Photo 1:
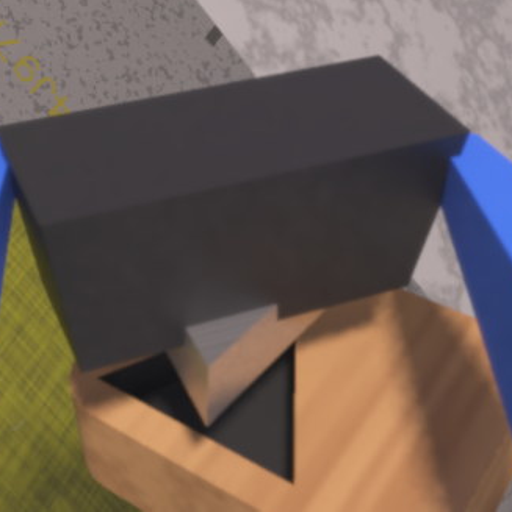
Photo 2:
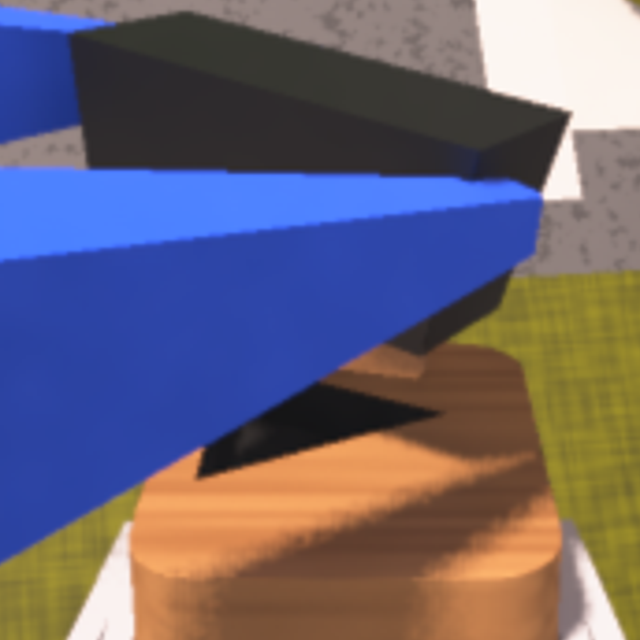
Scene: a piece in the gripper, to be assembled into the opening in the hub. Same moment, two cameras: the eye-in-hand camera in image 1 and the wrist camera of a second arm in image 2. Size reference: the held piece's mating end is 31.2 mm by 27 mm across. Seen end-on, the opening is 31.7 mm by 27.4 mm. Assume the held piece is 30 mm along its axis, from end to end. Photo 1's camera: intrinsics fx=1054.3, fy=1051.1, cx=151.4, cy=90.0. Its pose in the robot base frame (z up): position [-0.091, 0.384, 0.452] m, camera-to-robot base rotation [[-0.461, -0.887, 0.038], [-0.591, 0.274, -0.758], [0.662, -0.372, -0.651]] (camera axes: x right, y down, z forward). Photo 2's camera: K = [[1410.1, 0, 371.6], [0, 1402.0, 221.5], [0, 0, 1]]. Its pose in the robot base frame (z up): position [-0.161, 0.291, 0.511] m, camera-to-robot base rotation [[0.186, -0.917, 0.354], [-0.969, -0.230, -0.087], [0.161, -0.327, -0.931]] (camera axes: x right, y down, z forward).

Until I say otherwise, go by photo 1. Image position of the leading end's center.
(222, 326)
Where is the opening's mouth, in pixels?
(227, 381)
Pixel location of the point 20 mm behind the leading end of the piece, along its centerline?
(228, 201)
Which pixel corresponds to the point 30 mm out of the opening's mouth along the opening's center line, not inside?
(214, 214)
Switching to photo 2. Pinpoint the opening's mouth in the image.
(290, 414)
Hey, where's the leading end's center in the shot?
(288, 329)
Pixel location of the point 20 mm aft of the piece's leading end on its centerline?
(304, 163)
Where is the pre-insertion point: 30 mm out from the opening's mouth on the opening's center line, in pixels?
(284, 166)
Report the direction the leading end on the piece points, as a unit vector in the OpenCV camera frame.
[-0.11, 0.93, 0.35]
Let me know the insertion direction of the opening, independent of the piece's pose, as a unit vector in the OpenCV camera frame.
[0.00, 0.95, 0.32]
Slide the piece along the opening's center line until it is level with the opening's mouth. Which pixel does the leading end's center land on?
(290, 413)
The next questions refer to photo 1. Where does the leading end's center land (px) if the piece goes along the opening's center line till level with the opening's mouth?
(227, 381)
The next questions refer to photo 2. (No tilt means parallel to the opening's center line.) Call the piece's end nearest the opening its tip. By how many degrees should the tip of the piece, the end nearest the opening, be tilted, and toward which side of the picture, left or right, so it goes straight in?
6° to the right
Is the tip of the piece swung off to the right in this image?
No.
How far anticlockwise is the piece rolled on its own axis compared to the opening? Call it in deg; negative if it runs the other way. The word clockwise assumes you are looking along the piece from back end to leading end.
-32
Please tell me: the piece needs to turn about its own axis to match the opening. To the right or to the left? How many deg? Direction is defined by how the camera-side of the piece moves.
32° right
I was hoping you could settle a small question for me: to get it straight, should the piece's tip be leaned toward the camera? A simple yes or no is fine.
Yes
